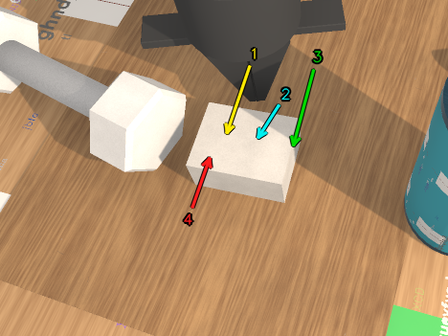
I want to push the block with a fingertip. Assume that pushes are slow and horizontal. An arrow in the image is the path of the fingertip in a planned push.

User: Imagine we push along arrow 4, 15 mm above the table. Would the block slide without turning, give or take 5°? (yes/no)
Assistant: no
